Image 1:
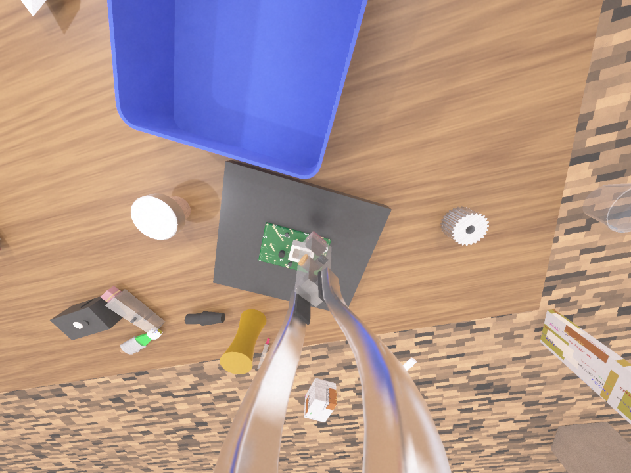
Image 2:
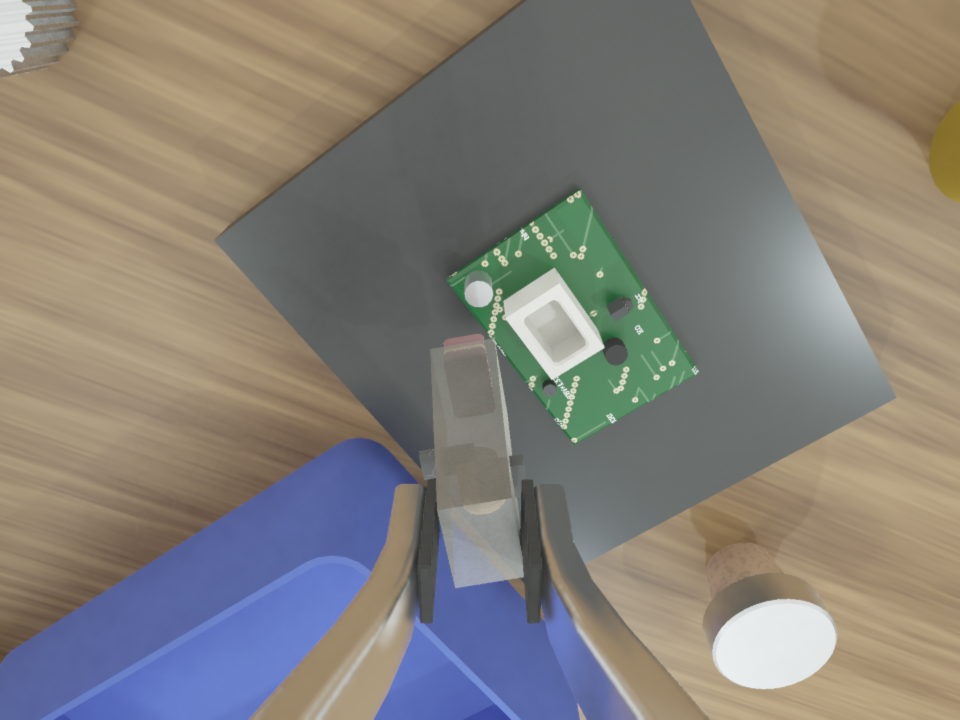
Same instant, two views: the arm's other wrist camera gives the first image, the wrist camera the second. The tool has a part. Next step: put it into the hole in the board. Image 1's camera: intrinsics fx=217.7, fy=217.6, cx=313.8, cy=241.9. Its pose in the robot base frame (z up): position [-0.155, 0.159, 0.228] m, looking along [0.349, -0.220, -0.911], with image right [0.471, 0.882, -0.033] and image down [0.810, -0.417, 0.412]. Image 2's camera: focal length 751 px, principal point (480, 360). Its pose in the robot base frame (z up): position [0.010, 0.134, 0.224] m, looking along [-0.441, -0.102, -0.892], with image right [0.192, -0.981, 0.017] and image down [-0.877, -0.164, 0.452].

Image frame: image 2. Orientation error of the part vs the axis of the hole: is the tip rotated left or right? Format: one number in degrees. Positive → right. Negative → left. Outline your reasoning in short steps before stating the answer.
Tip at (468, 363)
50 mm back along its center line: (476, 462)
If it were straight, that would be at (468, 467)
The difference has a component of 8.1 px right
At about 4.58 px/mm, that's 8.1 / 4.58 = 1.8 mm
Its rear end leans asin(1.8 / 50) = 2° that way, so its tip points left
Final answer: -2
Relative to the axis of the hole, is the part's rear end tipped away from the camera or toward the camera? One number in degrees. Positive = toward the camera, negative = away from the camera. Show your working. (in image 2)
If it were straight, the part would be seen about 27° from end-on
It's seen about 26° from end-on
Its rear end leans 27 - 26 = 1° toward the camera, so its tip points away from the camera
Final answer: 1
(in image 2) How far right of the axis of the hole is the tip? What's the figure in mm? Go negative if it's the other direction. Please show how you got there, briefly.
Tip at (468, 363), hole at (555, 333)
Gap along the axis ≈ 6.5 mm
Pushed straight in, it lands at (468, 352)
Its miss has a component of 89.2 px left
Scale that way ≈ 3.53 px/mm
Offset = 89.2 / 3.53 = 25.3 mm
Final answer: -25.3
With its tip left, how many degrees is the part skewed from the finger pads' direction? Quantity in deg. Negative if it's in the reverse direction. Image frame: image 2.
3
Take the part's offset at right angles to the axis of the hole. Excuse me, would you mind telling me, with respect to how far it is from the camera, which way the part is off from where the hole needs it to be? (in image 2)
Too far from the camera
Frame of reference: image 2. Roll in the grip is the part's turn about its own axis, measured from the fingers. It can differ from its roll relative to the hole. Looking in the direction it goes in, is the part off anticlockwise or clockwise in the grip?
anticlockwise
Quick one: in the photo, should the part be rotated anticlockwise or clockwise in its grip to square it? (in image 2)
It should be rotated clockwise in its grip.
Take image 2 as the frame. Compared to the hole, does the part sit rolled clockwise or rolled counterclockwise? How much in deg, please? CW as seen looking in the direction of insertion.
Clockwise, 26 degrees
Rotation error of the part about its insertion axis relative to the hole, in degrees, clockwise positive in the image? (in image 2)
+26
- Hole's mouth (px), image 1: (301, 255)
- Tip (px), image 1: (316, 240)
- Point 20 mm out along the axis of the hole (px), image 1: (299, 265)
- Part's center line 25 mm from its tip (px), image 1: (315, 252)
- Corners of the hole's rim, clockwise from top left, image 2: (521, 320), (555, 298), (588, 345), (555, 365)
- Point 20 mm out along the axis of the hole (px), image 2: (563, 365)
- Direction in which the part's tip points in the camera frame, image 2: [-0.05, -0.43, 0.90]
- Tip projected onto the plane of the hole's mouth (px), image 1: (316, 237)
